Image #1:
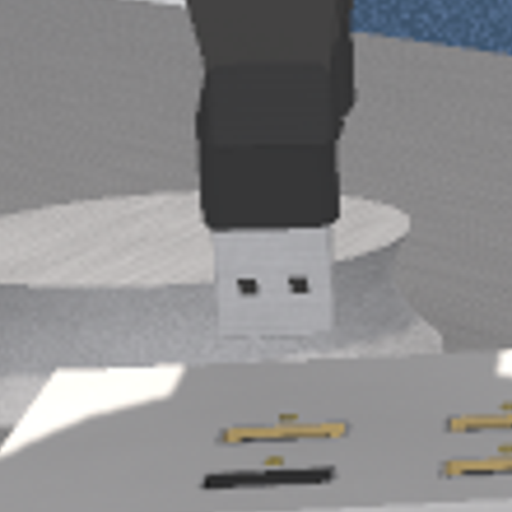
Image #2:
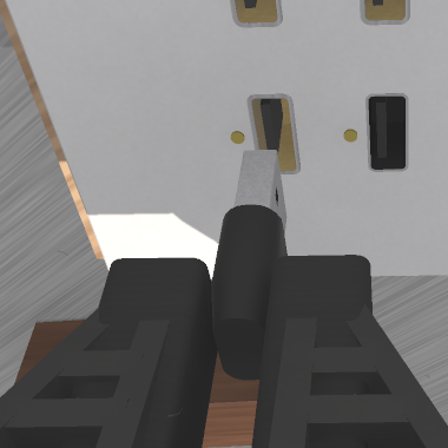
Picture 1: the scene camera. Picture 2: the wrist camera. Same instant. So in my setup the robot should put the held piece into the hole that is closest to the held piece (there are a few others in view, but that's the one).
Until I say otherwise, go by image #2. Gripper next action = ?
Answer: It's lined up and straight, so slide it straight in.
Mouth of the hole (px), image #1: (284, 433)
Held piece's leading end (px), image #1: (278, 332)
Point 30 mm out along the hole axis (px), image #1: (267, 160)
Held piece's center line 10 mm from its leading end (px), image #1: (273, 241)
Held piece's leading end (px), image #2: (266, 184)
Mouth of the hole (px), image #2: (274, 136)
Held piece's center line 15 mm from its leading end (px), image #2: (255, 261)
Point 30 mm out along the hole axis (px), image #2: (255, 283)
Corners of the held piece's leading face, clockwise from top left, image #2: (243, 149), (277, 148), (287, 217), (255, 218)
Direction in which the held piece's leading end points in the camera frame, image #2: [0.00, -0.77, 0.64]
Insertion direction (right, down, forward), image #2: [0.00, -0.77, 0.64]
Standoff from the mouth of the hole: 11.1 mm
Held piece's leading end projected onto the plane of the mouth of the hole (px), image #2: (272, 135)
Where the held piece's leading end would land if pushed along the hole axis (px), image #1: (284, 432)
